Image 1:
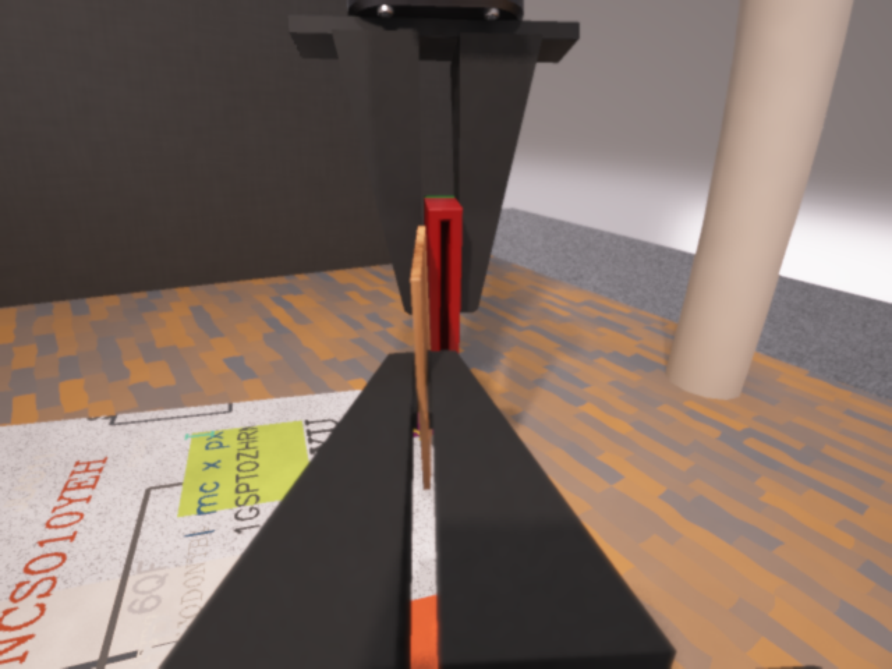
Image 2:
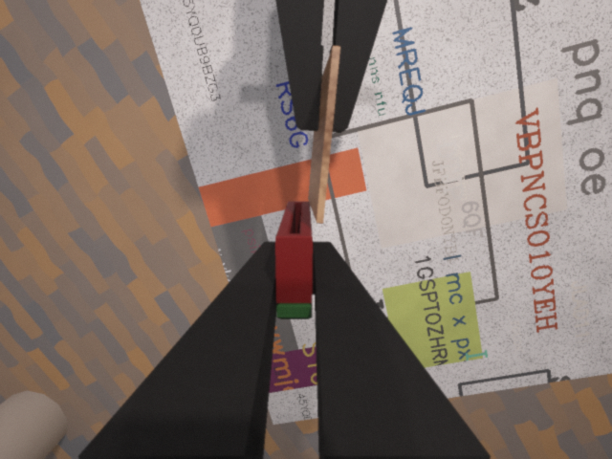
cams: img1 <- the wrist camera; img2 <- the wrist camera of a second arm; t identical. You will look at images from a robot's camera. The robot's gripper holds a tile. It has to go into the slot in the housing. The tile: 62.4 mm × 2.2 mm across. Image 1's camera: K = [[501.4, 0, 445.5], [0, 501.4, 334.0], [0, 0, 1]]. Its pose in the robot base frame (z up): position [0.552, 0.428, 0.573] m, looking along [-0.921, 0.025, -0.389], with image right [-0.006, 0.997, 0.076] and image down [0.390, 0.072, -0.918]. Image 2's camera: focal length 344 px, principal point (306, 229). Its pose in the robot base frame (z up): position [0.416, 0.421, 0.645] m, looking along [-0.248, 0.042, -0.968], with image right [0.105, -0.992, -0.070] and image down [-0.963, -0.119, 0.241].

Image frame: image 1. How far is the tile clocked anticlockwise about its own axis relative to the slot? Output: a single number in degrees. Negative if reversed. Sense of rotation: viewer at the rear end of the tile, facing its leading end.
2
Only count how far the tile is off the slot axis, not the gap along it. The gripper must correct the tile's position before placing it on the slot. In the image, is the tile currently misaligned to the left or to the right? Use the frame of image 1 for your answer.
To the left
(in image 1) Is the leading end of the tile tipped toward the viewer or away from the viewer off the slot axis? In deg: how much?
0°
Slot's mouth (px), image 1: (444, 312)
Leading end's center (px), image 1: (425, 316)
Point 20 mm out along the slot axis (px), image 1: (450, 336)
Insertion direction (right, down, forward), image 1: [-0.10, -0.41, 0.91]
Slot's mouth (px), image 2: (296, 214)
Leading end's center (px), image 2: (313, 208)
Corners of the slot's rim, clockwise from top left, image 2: (295, 202), (301, 202), (299, 233), (289, 233)
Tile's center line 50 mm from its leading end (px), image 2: (325, 74)
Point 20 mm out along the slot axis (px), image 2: (296, 163)
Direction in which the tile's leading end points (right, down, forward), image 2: [-0.08, 0.98, 0.20]
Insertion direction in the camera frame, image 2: [0.00, 0.97, 0.23]
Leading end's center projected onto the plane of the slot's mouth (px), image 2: (313, 214)
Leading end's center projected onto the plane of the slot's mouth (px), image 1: (425, 314)
